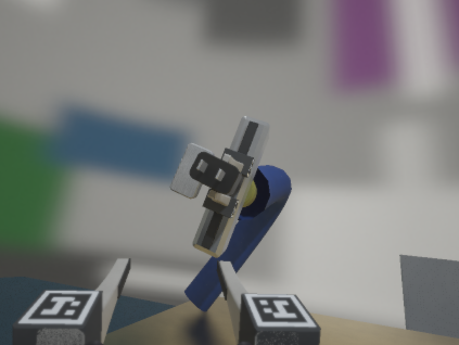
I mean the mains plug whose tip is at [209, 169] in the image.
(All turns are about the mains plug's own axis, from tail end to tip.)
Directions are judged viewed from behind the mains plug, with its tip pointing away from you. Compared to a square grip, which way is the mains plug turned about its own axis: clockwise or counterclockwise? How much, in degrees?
counterclockwise, 6°
